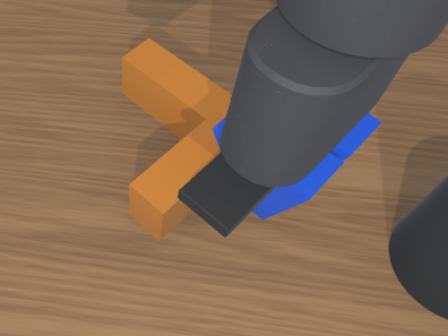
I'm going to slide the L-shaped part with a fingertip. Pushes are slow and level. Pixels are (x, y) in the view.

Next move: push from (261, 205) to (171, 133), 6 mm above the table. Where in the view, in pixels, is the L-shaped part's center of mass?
(186, 133)

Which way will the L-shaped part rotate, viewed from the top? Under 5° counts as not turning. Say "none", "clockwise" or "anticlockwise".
none
